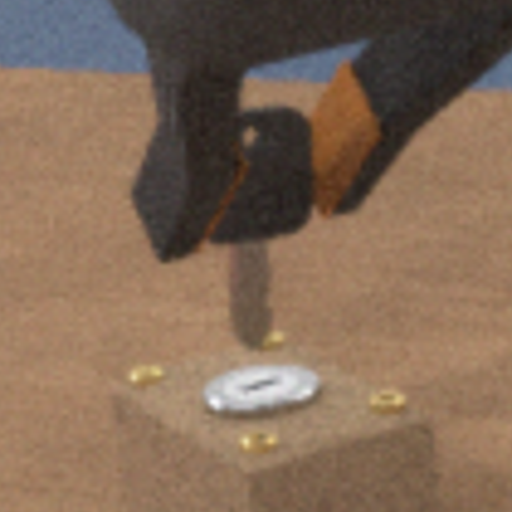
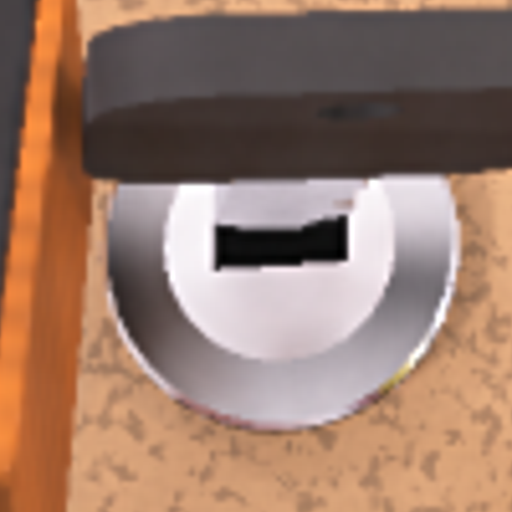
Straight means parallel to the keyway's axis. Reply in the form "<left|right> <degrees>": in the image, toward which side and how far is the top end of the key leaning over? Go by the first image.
right 6
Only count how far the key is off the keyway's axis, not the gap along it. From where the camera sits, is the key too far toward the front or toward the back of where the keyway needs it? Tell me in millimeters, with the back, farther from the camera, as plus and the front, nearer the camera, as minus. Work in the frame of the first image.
+1 mm
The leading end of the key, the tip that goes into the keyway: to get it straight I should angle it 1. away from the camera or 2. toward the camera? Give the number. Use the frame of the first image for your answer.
1
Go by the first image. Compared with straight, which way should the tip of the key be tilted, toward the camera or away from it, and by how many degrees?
Away from the camera, 3°
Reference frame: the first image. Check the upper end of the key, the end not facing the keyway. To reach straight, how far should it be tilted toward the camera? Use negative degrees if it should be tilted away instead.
3°
